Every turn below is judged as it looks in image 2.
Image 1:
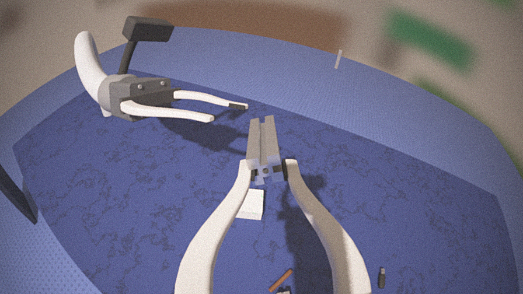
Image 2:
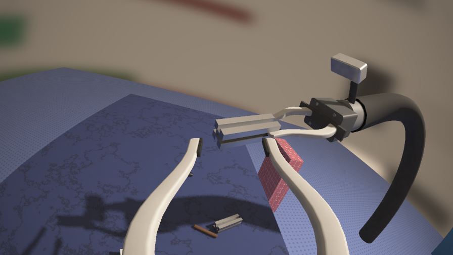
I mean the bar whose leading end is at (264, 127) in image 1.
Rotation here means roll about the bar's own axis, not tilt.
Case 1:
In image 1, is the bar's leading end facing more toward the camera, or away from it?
Away
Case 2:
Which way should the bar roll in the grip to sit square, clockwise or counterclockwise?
Counterclockwise
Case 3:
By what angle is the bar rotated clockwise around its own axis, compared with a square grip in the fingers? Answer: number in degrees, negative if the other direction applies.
12
